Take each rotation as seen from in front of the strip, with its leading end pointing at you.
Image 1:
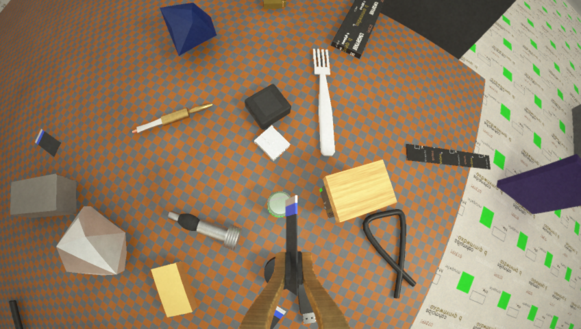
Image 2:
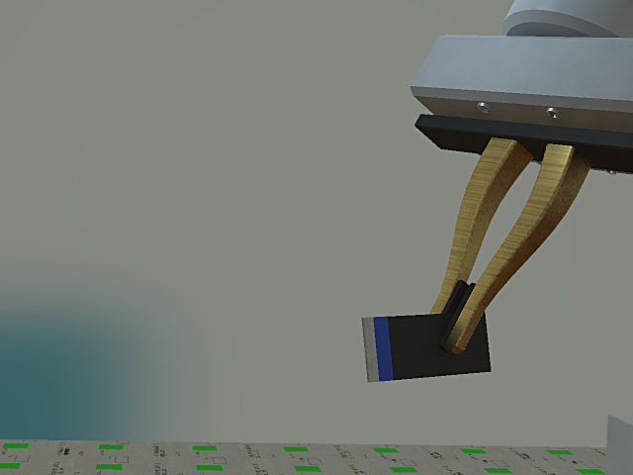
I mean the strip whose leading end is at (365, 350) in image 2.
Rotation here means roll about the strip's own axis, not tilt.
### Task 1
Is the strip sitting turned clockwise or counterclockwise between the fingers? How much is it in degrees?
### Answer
counterclockwise, 16°
